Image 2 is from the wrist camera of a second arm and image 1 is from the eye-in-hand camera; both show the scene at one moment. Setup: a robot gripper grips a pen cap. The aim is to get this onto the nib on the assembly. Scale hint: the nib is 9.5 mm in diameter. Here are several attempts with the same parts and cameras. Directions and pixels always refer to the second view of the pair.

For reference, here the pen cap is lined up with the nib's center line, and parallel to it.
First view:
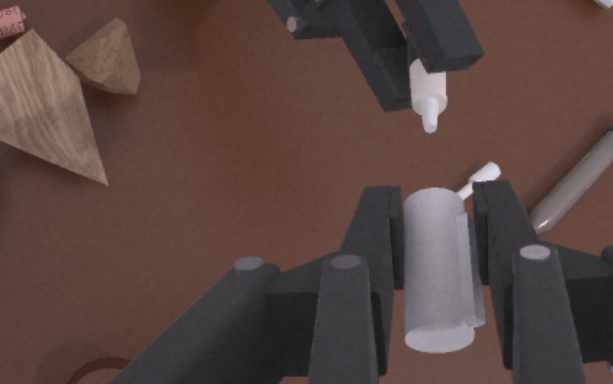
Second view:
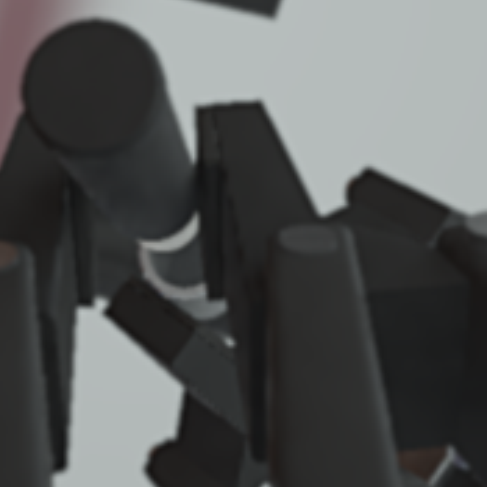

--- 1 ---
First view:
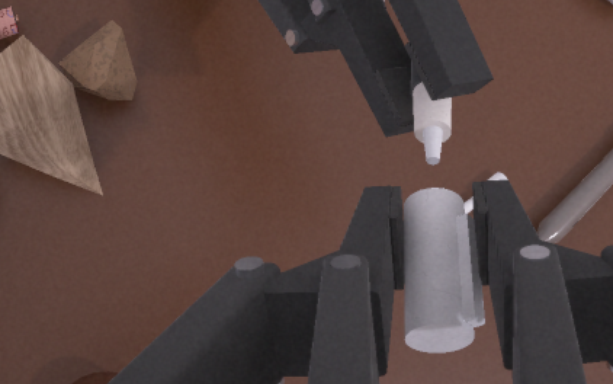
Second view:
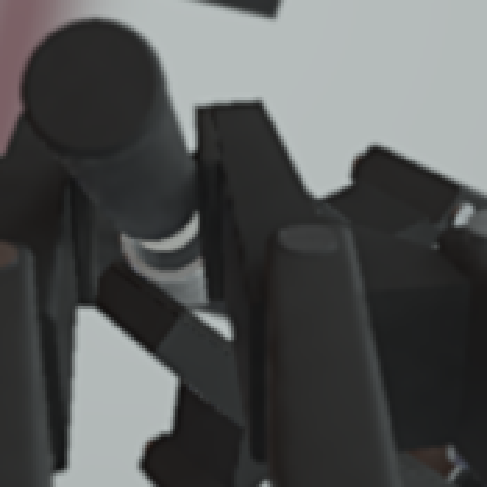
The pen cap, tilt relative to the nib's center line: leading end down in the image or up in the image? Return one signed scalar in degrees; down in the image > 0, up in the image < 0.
0
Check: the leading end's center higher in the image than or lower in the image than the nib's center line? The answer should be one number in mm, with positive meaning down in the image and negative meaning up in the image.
-0.9
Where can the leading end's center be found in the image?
[169, 233]
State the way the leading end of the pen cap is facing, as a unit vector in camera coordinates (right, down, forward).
[-0.16, -0.35, -0.92]

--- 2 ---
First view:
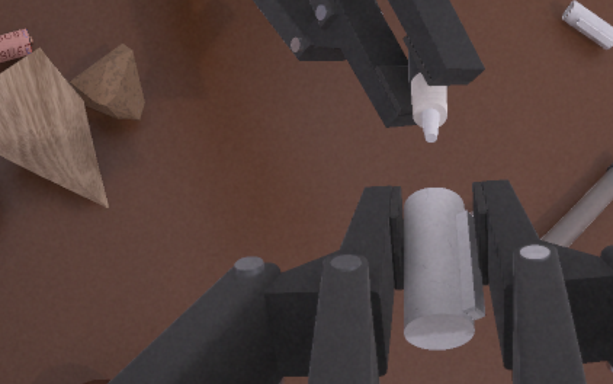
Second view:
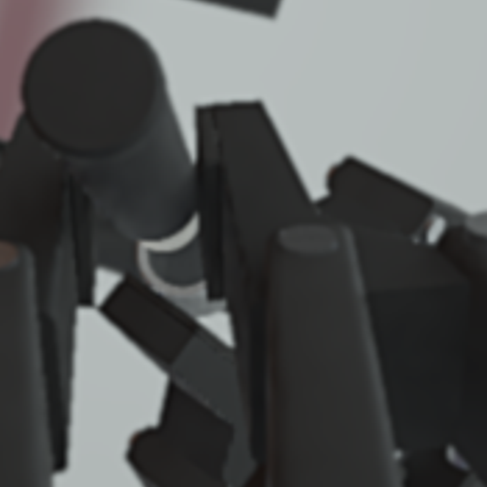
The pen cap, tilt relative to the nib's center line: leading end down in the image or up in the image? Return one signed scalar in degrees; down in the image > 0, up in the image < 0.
0
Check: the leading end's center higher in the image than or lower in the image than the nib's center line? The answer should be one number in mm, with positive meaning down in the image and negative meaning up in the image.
-0.1
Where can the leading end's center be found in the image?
[182, 251]
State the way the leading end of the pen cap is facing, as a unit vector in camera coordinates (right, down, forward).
[-0.12, -0.36, -0.93]

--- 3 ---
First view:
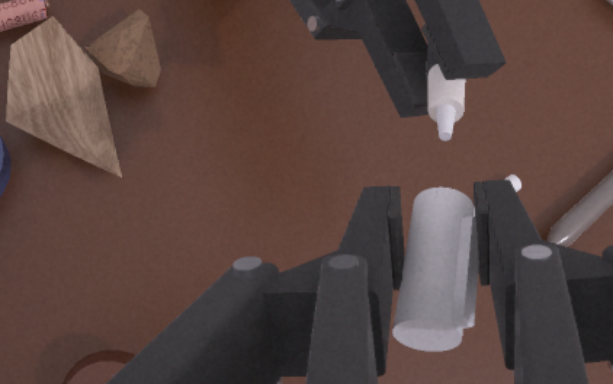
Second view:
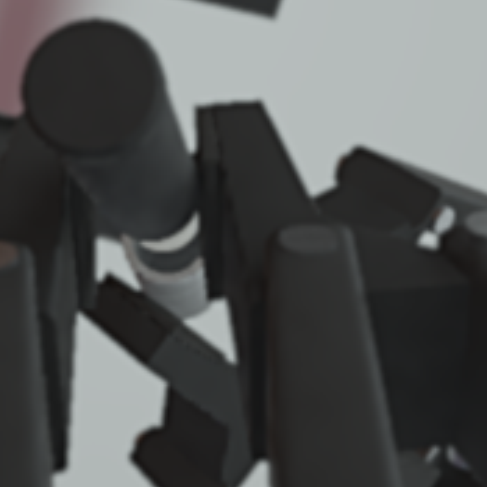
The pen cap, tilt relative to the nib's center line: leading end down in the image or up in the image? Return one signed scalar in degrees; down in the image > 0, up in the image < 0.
-4
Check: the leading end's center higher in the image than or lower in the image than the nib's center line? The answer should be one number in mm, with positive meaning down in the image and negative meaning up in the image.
-1.5
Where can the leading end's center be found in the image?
[168, 237]
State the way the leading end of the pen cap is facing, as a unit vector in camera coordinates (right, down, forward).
[-0.09, -0.42, -0.90]

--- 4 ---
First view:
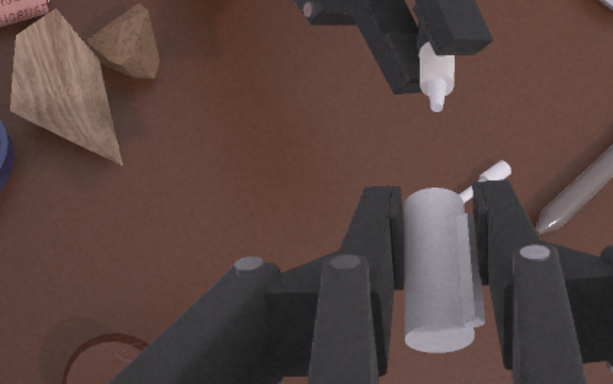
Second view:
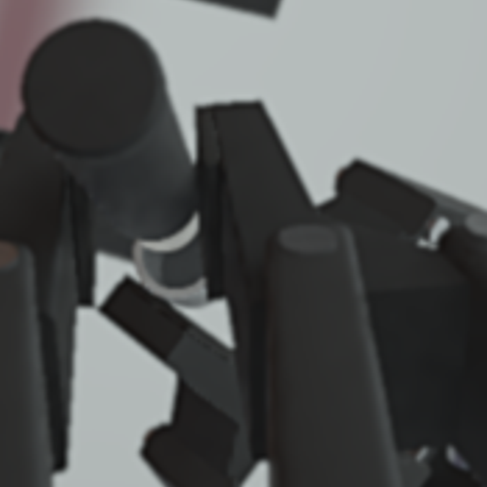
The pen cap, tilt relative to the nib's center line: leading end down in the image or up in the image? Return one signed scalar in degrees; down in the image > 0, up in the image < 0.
3
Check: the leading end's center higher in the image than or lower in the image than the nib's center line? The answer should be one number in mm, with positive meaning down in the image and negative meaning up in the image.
-0.6
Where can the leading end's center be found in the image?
[176, 255]
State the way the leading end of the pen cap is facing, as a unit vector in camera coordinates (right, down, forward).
[-0.12, -0.31, -0.94]

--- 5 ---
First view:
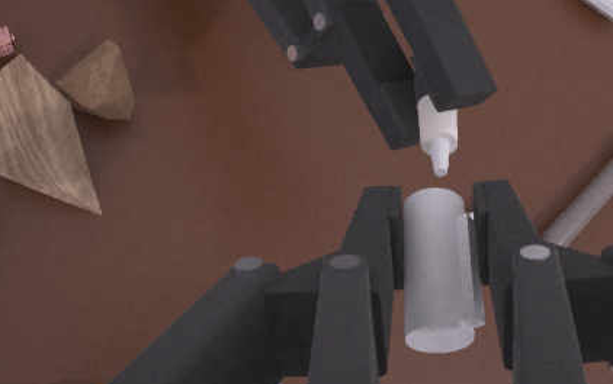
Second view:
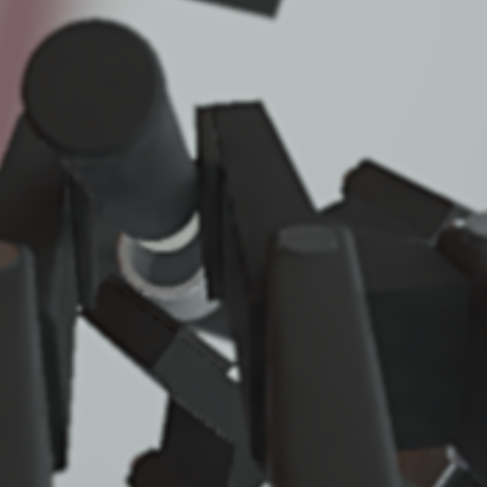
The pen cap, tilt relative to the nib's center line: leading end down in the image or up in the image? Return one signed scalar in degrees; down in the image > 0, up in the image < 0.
0
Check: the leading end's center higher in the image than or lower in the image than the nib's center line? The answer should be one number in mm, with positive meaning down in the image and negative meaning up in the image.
1.5
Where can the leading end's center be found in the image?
[167, 249]
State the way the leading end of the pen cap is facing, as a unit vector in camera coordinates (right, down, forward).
[-0.11, -0.36, -0.93]
